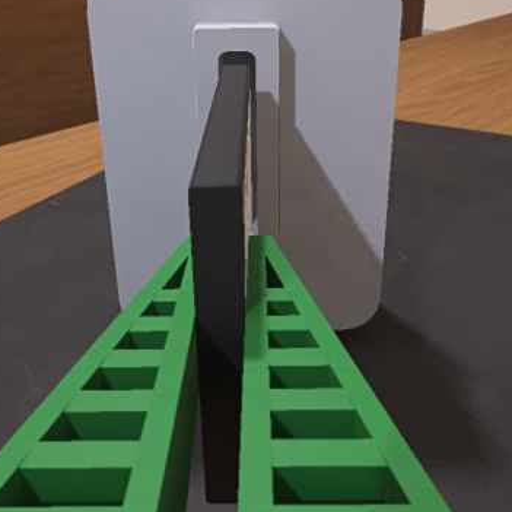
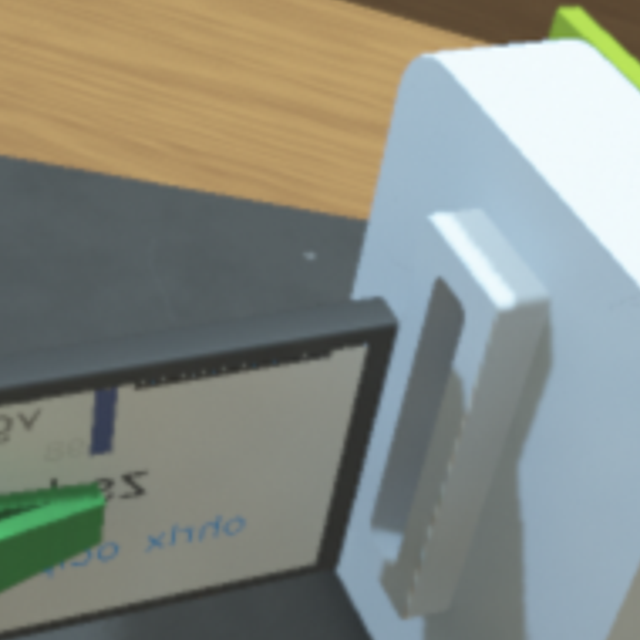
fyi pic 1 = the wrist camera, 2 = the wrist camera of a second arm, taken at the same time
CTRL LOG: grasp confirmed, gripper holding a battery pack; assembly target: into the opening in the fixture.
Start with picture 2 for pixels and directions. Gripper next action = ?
It's lined up and straight, so push it straight in.
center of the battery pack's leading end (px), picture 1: (237, 170)
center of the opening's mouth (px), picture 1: (239, 156)
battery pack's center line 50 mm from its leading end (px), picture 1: (229, 278)
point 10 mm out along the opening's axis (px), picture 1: (237, 170)
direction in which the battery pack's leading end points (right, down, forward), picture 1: [0.00, -0.34, 0.94]
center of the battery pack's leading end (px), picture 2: (358, 440)
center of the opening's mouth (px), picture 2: (413, 430)
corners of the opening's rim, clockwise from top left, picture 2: (437, 269), (468, 311), (392, 571), (368, 528)
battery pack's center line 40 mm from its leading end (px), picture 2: (120, 485)
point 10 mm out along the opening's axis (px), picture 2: (357, 440)
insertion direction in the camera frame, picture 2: [0.94, -0.13, 0.32]
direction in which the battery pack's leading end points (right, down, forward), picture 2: [0.94, -0.13, 0.32]
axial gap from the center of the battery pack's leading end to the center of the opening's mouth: 10 mm
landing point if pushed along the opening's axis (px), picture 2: (413, 430)
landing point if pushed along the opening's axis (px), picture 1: (239, 156)

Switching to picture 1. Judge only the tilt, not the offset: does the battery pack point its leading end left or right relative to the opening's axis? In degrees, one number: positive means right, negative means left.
0.0

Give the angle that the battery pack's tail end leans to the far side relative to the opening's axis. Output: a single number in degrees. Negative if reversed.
0.0
